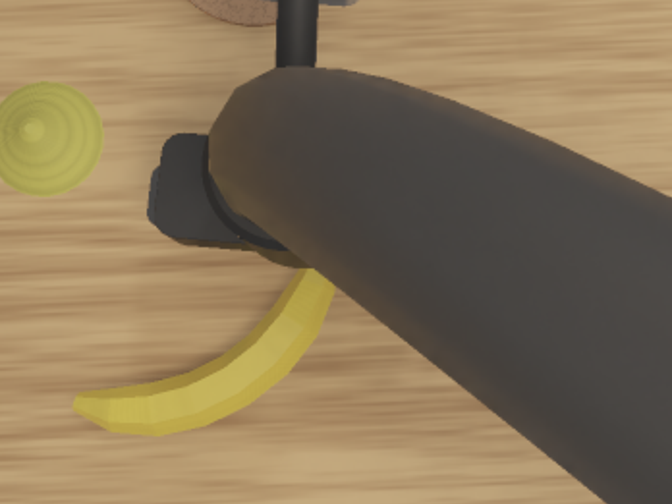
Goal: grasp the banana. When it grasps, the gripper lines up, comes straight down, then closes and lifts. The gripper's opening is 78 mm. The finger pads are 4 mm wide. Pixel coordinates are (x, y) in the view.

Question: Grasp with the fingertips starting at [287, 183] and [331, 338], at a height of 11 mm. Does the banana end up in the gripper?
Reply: No.
